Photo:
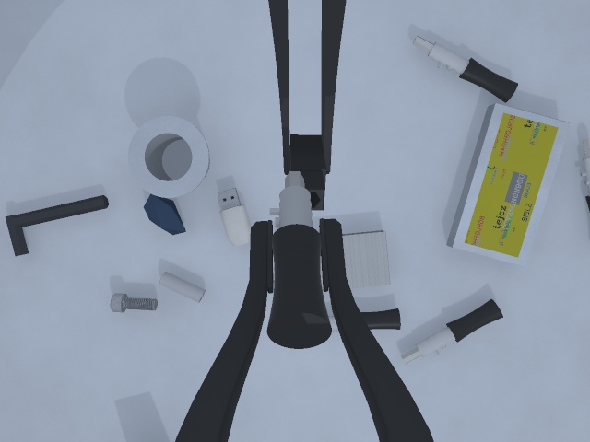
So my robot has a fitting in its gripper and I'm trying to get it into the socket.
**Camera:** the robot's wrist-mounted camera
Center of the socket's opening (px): (309, 199)
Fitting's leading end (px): (294, 178)
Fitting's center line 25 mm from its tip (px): (295, 218)
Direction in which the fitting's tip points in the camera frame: [-0.02, -0.55, 0.84]
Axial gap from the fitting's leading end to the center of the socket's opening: 4.9 mm
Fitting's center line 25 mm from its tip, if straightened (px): (295, 218)
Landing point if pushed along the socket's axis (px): (294, 171)
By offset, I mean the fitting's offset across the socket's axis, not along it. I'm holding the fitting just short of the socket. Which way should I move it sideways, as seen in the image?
Right.
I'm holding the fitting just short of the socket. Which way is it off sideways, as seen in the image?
Left.
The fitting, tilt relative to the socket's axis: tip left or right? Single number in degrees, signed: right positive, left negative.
0
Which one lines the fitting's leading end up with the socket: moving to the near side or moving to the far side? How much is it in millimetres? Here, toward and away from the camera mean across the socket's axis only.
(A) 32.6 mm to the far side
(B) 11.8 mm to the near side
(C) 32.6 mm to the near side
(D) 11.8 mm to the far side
D
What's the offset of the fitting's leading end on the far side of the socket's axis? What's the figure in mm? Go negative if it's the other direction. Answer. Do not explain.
-11.8
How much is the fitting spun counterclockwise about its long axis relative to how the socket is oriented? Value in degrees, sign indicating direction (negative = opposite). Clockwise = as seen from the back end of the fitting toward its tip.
0
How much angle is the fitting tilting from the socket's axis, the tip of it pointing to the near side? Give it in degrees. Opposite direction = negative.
0
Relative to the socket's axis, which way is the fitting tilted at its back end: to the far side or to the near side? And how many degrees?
0°
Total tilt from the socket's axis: 0°
